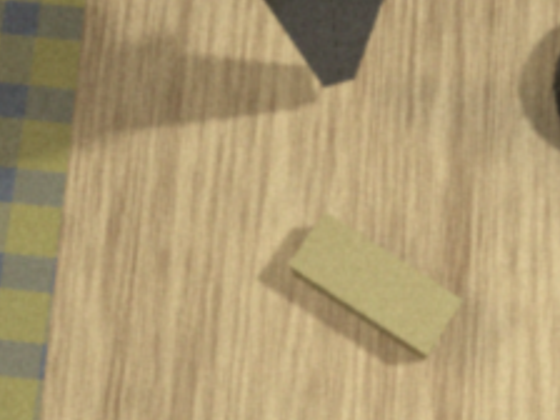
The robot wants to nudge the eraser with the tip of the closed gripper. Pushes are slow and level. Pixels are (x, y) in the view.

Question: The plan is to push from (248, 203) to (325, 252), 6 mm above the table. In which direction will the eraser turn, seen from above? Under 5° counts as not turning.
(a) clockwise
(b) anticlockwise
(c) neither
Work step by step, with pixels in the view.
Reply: In the view, it goes mostly right.
The center of mass is at (375, 287).
The push's line passes through the center of mass.
Pushing right, through the center of mass, slides it with almost no turn.
Answer: c
